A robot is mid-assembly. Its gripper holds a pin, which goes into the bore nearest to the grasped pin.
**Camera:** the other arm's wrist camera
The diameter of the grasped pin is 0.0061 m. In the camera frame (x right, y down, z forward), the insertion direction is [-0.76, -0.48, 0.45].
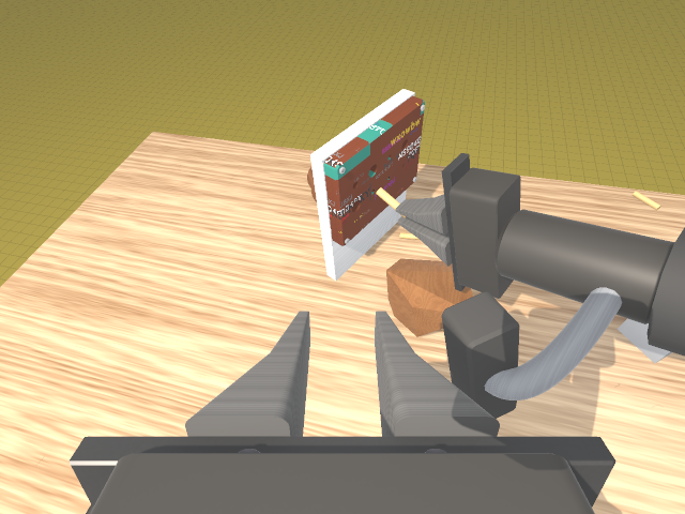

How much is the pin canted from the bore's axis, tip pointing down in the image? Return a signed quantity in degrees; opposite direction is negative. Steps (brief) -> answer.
Tip at [378, 190]
10 mm back along its center line: [388, 199]
If it were straight, that would be at [389, 196]
The difference has a component of 3.0 px down in the image
At about 1.35 px/mm, that's 3.0 / 1.35 = 2.2 mm
Its tail end leans asin(2.2 / 10) = 13° that way, so its tip points up in the image
=> -13
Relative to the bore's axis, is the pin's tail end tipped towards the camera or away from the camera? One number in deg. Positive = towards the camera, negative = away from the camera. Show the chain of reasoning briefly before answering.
Tip at [378, 190]
10 mm back along its center line: [388, 199]
If it were straight, that would be at [389, 196]
The difference has a component of 1.5 px away from the camera
At about 0.56 px/mm, that's 1.5 / 0.56 = 2.7 mm
Its tail end leans asin(2.7 / 10) = 16° that way, so its tip points towards the camera
=> -16
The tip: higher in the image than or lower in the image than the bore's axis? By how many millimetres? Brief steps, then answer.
Tip at [378, 190], bore at [355, 185]
Gap along the axis ≈ 20.3 mm
Pushed straight in, it lands at [358, 180]
Its miss has a component of 5.7 px up in the image
Scale that way ≈ 1.3 px/mm
Offset = 5.7 / 1.3 = 4.4 mm
=> Higher, 4.4 mm
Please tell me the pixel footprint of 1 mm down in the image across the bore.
1.3
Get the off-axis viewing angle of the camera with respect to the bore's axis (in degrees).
60°
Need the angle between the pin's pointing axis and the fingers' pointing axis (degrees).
36°
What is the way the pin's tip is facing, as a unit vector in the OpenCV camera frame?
[-0.74, -0.66, 0.15]
